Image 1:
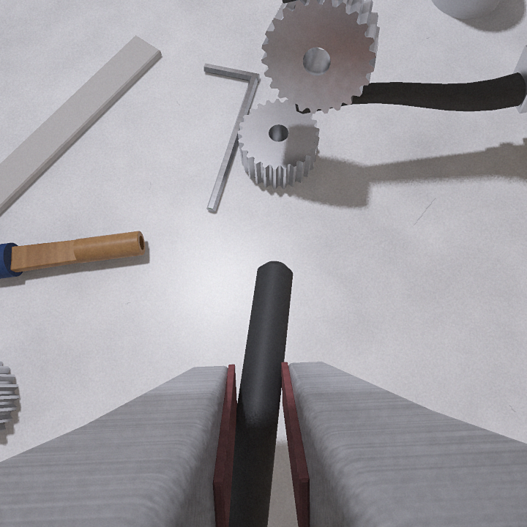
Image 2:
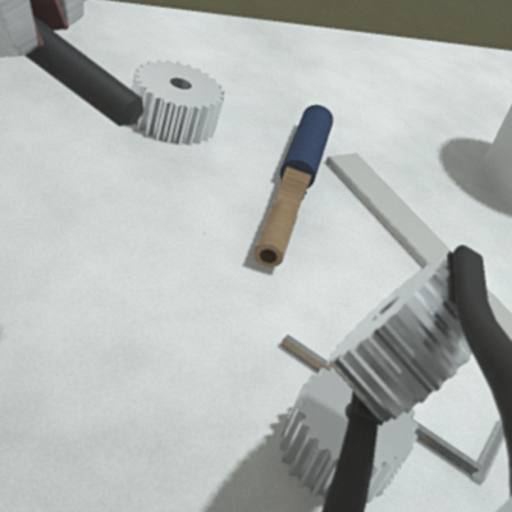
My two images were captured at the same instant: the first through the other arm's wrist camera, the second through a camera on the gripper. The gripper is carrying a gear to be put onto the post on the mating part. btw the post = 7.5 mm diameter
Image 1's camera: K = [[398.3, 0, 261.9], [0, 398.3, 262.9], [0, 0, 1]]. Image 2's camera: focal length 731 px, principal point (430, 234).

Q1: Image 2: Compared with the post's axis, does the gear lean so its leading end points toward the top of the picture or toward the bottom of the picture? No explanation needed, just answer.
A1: Up
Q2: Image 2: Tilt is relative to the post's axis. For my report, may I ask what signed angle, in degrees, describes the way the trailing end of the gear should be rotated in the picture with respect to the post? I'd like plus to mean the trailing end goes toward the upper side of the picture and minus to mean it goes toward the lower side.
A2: +11°
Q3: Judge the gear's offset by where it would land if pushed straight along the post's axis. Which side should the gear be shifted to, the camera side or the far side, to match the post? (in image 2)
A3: The far side, 5 mm.
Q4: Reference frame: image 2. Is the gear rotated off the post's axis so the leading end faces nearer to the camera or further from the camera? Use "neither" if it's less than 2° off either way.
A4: neither
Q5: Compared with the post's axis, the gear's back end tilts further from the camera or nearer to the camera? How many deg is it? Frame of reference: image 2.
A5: Further, 1°
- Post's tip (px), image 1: (275, 265)
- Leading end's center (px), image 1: (316, 61)
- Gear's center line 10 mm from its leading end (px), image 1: (322, 45)
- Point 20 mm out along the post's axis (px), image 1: (285, 190)
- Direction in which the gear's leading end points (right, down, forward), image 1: [-0.24, 0.77, -0.59]
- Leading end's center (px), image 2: (385, 308)
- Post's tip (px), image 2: (136, 116)
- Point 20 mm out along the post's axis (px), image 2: (217, 177)
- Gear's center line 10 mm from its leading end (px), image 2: (417, 344)
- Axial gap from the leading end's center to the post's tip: 64 mm
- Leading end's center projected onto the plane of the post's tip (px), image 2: (127, 115)
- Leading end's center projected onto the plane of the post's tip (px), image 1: (296, 262)
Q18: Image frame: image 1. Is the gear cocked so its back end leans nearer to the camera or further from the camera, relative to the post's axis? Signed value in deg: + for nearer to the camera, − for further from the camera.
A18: -9
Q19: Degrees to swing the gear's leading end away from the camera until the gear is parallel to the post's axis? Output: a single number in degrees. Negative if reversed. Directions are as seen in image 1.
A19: 9
